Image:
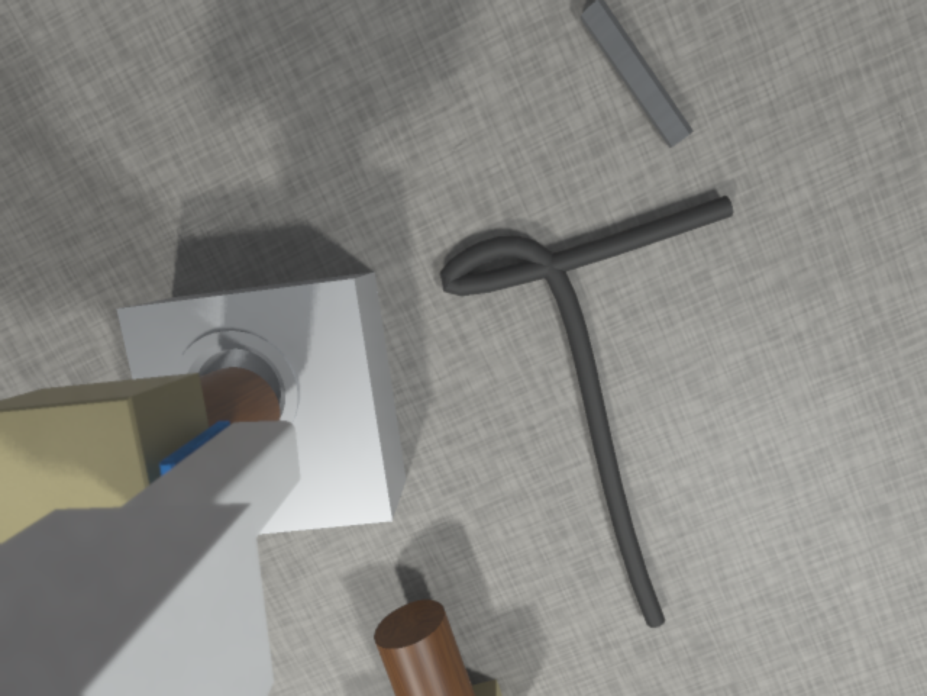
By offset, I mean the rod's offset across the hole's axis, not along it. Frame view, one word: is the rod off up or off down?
down

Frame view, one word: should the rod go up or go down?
up

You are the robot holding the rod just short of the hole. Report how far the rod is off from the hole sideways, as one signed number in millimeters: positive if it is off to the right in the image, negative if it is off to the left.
+5.1 mm

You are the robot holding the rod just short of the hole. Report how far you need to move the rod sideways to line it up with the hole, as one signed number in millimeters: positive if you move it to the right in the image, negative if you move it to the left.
-5.1 mm

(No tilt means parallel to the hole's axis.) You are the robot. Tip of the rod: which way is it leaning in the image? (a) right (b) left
a

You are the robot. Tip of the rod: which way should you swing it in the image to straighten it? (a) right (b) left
b

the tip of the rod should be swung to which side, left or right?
left
